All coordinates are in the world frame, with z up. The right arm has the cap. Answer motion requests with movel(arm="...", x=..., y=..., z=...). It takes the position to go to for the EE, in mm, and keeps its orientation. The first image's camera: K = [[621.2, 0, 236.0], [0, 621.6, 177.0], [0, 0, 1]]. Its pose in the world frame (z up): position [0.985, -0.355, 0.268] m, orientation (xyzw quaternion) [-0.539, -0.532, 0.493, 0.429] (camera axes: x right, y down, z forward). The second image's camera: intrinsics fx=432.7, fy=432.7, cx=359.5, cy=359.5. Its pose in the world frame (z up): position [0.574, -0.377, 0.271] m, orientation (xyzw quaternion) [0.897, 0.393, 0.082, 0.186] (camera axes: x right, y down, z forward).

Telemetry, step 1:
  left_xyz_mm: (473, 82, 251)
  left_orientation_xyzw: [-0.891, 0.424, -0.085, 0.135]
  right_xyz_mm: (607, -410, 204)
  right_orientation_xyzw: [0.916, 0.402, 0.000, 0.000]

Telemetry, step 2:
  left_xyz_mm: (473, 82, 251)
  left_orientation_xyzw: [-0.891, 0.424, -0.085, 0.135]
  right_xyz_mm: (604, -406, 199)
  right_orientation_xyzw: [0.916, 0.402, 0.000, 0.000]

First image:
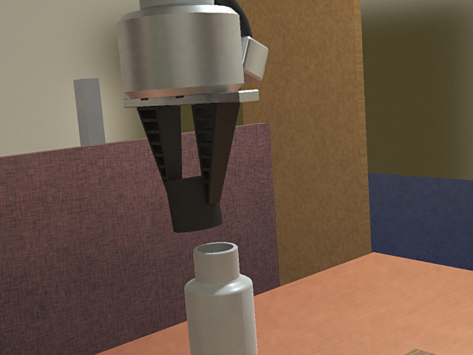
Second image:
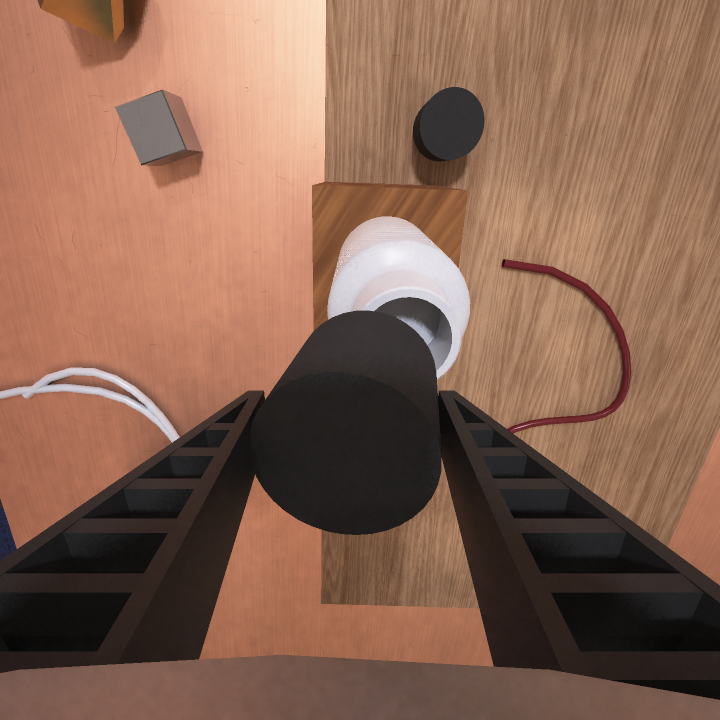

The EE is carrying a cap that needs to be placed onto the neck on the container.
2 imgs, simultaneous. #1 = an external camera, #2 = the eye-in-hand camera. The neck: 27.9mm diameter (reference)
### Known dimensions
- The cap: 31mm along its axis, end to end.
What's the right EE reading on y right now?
-406
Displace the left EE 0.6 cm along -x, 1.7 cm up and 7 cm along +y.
movel(arm="left", x=467, y=152, z=268)
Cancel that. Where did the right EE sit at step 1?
(607, -410, 204)
